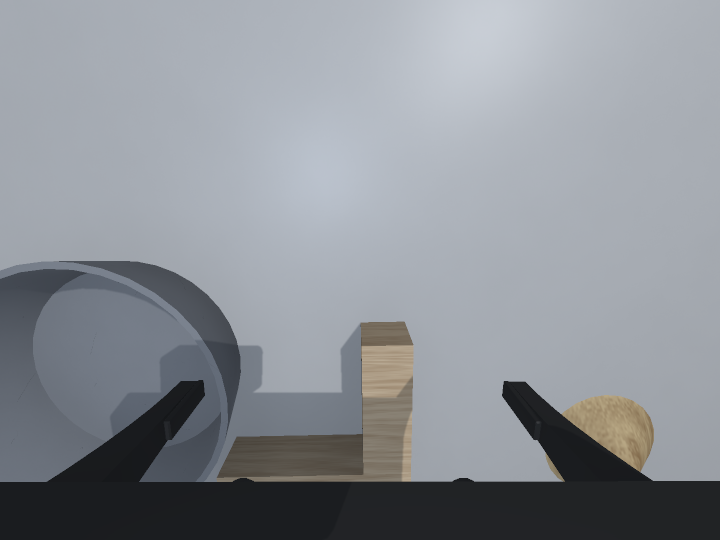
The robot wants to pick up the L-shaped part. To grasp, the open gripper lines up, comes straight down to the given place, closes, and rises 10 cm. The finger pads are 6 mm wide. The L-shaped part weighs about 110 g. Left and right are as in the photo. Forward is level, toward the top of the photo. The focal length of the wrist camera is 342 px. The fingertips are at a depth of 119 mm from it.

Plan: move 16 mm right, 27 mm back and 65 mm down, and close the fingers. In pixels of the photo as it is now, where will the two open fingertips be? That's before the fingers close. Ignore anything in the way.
[289, 366] and [477, 366]

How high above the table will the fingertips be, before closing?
29 mm

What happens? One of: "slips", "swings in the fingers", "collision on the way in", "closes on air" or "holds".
holds

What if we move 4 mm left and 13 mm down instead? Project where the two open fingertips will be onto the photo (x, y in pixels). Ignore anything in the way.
[208, 368] and [477, 369]

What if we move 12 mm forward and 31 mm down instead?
[233, 320] and [474, 322]
